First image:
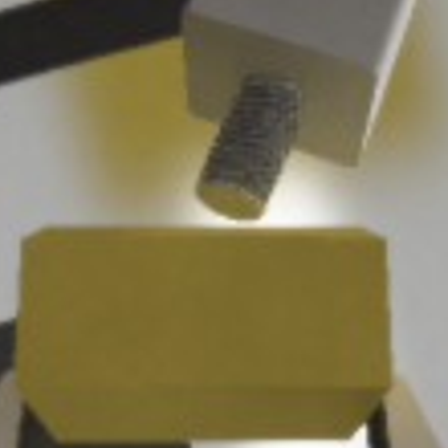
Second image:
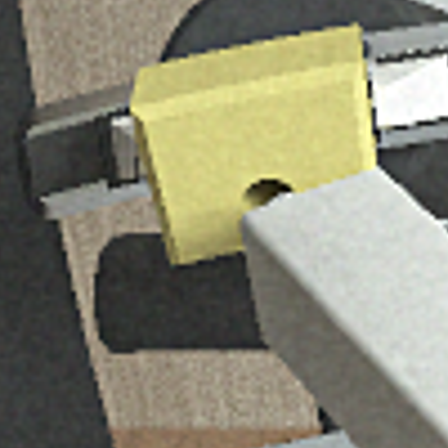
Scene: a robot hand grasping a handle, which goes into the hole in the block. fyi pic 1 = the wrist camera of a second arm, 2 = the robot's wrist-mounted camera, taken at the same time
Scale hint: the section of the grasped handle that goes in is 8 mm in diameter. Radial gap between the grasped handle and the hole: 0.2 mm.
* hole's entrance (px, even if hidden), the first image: (206, 250)
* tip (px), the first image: (228, 203)
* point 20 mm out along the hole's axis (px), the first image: (206, 79)
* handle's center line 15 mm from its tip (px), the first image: (276, 90)
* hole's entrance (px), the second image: (268, 203)
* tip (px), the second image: (283, 216)
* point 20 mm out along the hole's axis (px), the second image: (269, 276)
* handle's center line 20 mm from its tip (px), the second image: (337, 272)
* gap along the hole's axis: 5 mm
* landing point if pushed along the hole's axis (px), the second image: (283, 198)
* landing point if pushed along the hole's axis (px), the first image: (228, 250)
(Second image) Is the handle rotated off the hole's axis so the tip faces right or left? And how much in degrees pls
21 degrees left
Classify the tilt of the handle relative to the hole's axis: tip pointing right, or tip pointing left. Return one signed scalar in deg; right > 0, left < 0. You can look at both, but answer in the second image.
-21
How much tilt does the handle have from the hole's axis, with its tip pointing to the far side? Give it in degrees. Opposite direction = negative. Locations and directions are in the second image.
6
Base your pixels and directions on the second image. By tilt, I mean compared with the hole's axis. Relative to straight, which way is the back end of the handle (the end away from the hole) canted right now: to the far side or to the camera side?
Camera side
